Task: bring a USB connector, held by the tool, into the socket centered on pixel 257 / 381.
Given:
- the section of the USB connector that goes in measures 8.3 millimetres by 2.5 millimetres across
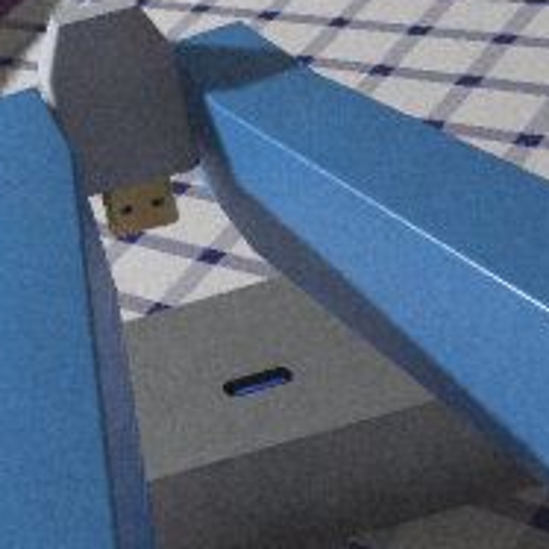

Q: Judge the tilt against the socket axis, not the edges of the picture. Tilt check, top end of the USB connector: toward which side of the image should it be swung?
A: Left
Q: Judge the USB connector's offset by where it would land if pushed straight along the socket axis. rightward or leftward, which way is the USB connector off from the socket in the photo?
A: leftward
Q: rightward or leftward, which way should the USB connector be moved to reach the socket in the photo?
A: rightward
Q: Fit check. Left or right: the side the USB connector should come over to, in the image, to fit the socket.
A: Right
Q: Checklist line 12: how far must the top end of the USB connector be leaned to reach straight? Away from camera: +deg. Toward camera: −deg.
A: -4°
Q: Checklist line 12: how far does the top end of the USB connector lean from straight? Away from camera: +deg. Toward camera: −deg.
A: 4°
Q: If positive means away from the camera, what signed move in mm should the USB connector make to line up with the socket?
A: +8.4 mm
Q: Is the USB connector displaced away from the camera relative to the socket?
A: No
